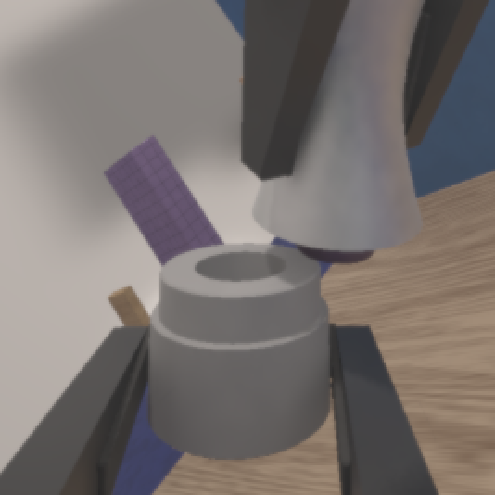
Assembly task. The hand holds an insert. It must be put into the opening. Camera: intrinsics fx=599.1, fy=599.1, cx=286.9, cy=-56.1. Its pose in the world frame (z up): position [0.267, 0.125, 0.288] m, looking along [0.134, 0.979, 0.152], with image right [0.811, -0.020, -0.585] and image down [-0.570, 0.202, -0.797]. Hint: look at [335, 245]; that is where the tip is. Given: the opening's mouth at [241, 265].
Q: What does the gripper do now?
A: Tilt the insert's back end 3 degrees left and 8 degrees away from the camera, pivoting on its tip. Move the insert 19.2 mm left and 6.7 mm towards the camera. Then slide it straight in.
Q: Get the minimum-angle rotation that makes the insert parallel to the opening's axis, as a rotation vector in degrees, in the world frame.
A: [-7, -3, 5]
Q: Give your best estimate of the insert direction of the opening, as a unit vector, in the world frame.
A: [-0.58, 0.00, -0.82]
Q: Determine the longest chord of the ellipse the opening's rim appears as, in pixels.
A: 92
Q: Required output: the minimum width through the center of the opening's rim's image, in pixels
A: 30
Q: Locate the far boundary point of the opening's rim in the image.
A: [244, 251]
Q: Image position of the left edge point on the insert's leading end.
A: [296, 244]
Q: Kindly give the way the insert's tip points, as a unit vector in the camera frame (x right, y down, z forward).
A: [-0.04, 1.00, -0.06]
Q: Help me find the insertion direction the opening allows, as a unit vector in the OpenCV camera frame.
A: [0.01, 0.98, -0.20]
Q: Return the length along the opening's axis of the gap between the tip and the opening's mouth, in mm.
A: 1.6
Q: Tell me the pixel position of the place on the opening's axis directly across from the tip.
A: [241, 256]
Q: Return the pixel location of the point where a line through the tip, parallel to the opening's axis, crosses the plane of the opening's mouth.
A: [335, 254]
